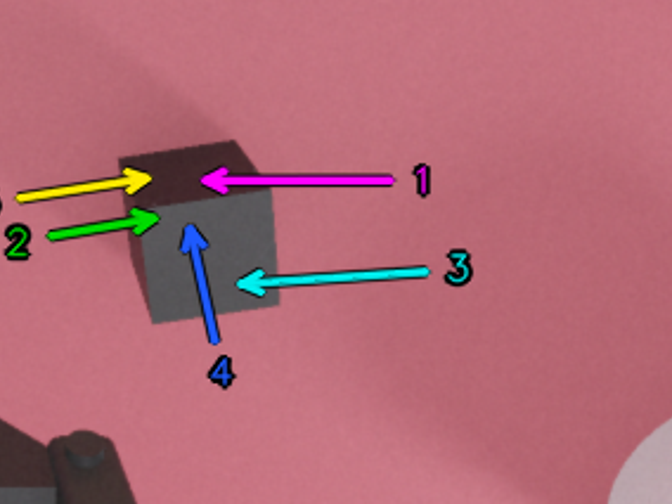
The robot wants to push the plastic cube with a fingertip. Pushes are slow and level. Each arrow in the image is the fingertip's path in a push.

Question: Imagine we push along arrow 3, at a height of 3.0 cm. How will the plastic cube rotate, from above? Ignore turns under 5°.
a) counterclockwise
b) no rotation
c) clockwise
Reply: c
